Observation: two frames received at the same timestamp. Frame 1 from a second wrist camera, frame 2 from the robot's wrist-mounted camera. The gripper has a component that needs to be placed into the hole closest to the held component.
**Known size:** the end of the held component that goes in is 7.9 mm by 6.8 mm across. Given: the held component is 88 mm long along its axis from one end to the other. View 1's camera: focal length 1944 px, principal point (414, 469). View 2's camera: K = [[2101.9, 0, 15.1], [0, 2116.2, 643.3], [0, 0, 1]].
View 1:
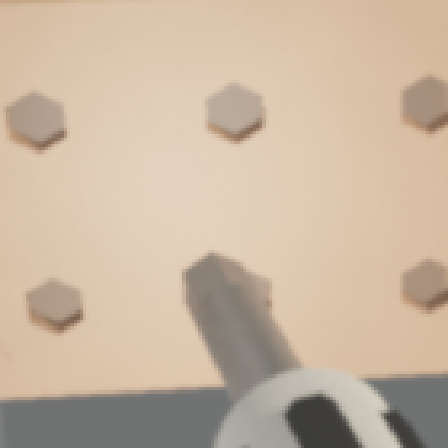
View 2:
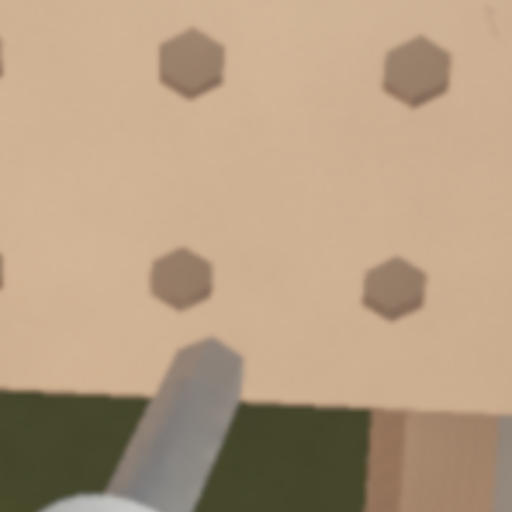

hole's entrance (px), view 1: (234, 113)
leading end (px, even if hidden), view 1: (212, 282)
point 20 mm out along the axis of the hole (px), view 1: (242, 172)
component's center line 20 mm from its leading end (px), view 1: (252, 355)
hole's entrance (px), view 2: (181, 279)
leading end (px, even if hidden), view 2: (211, 369)
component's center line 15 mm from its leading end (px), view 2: (178, 438)
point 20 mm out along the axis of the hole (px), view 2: (172, 351)
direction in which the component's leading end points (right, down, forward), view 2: [0.28, -0.54, 0.79]
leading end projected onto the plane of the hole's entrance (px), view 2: (222, 232)
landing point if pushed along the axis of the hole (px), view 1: (201, 160)
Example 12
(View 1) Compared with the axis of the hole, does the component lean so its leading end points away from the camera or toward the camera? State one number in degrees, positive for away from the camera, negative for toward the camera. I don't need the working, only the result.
1
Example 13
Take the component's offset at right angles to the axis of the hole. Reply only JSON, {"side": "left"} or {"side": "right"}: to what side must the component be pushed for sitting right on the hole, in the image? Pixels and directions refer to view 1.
{"side": "right"}
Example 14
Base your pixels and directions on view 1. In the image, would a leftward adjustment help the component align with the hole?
No
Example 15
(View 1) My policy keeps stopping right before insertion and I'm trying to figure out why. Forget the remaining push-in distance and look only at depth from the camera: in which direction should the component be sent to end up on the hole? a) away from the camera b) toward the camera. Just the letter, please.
b
